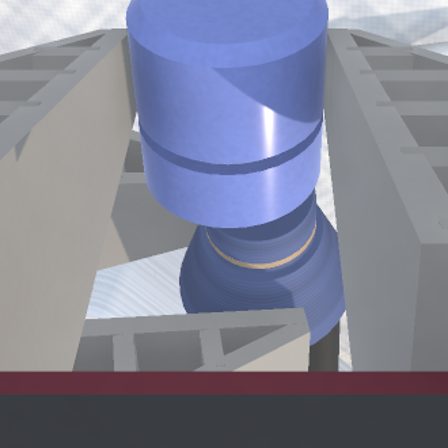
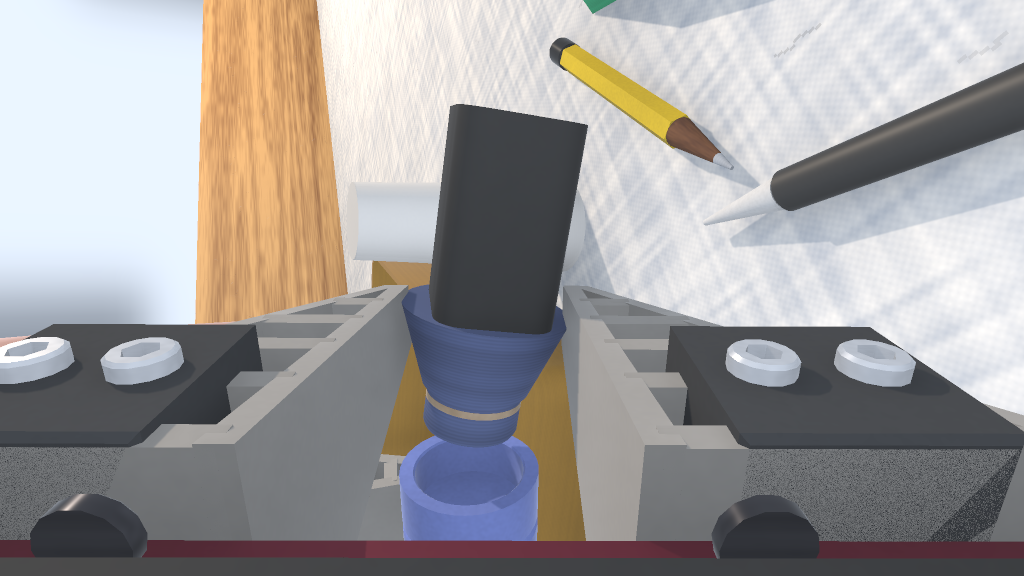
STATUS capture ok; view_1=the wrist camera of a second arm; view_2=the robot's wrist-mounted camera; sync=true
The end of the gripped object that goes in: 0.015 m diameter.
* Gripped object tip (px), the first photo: (258, 193)
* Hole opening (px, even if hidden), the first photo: (232, 162)
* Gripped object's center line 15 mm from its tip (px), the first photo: (264, 256)
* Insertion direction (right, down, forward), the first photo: [0.00, -0.82, -0.57]
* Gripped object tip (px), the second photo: (469, 423)
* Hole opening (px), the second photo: (469, 467)
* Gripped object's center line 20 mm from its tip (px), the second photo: (487, 304)
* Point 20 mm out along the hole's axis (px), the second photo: (466, 352)
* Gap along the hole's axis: 5.9 mm
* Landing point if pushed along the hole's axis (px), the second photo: (470, 454)
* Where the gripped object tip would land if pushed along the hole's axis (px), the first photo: (258, 159)
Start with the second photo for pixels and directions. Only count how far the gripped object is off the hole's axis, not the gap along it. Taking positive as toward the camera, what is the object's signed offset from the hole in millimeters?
-3.2 mm
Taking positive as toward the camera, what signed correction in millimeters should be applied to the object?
+3.2 mm
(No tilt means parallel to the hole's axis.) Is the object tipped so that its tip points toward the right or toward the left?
Its tip points toward the left.
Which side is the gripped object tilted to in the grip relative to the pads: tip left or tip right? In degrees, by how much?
8.4° left
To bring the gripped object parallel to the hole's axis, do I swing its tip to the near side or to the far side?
Far side
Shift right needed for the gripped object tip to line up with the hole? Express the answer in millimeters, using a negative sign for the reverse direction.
-0.2
